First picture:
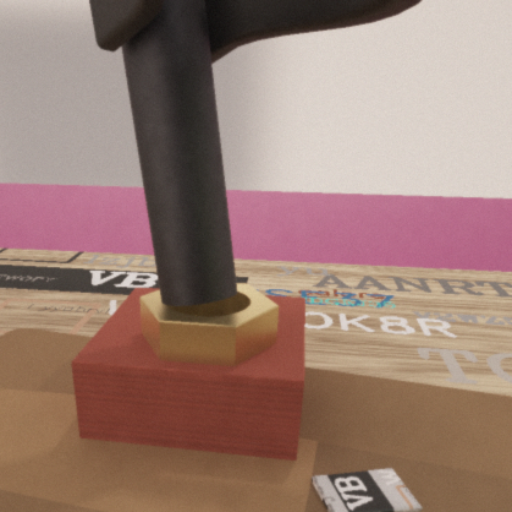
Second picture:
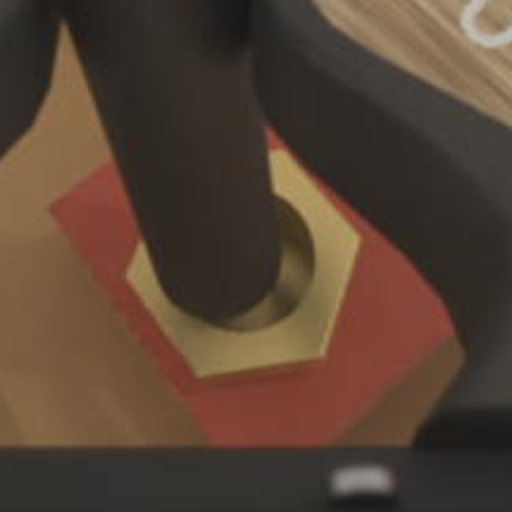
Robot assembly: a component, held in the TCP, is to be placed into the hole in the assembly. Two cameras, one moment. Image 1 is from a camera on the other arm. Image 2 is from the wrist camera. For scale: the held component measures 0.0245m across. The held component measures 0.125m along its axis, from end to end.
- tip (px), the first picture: (199, 296)
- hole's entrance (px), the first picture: (208, 300)
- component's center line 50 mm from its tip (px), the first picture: (176, 127)
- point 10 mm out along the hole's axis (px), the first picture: (208, 270)
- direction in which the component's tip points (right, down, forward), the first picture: [0.13, 0.94, 0.31]
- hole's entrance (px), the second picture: (242, 256)
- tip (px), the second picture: (217, 257)
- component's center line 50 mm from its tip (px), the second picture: (182, 110)
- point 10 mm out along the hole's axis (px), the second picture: (237, 242)
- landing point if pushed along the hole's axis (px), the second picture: (219, 260)
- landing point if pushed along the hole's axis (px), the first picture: (199, 304)
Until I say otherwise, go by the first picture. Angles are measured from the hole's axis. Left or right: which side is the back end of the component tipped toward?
Left
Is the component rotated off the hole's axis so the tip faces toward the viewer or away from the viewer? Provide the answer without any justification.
toward
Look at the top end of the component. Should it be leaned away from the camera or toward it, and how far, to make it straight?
Toward the camera, 8.6 degrees
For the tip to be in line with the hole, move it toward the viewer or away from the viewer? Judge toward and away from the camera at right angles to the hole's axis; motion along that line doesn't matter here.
away
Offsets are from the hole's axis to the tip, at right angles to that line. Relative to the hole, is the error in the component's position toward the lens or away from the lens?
Toward the lens
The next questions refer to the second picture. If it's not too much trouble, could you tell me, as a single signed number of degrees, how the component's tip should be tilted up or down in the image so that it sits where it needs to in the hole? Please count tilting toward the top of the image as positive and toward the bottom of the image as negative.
+11.7°
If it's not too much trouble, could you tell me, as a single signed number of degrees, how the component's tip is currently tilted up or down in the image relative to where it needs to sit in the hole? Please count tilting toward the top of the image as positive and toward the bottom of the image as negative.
-11.7°
